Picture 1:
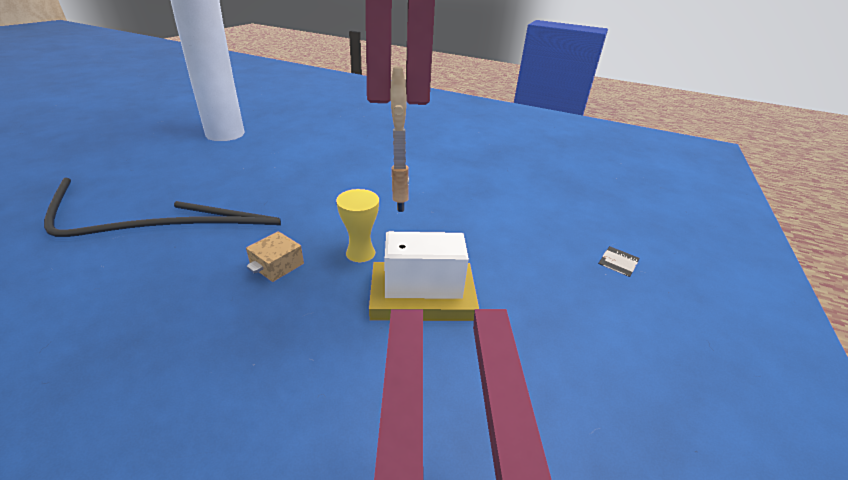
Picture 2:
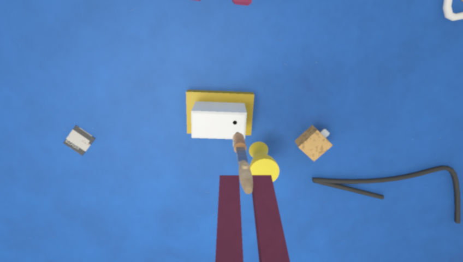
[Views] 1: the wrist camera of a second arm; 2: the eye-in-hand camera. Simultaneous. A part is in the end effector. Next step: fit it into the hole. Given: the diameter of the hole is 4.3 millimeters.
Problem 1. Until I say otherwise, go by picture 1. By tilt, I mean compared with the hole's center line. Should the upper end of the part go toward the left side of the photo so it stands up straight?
No
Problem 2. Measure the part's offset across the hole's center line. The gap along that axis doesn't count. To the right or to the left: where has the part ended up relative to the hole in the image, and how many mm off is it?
To the left, 1.3 mm
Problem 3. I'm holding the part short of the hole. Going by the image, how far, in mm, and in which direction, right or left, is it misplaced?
1.3 mm, left
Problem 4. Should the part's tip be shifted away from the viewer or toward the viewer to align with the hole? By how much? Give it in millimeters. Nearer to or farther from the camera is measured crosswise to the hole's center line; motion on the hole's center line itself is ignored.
toward, 0.4 mm
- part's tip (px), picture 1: [400, 210]
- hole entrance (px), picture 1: [402, 246]
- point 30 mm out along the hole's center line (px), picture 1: [403, 203]
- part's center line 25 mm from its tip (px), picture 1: [400, 170]
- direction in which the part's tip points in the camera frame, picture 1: [-0.02, 0.81, 0.59]
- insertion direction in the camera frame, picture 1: [-0.05, 0.81, 0.59]
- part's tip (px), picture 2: [237, 134]
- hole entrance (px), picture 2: [234, 122]
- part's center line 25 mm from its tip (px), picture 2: [240, 147]
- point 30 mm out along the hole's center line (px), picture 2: [236, 135]
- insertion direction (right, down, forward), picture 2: [-0.02, -0.37, 0.93]
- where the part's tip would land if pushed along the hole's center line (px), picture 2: [236, 123]
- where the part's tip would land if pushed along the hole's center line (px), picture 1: [400, 246]
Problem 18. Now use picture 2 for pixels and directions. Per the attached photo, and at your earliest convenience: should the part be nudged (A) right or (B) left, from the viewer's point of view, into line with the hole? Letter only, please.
B
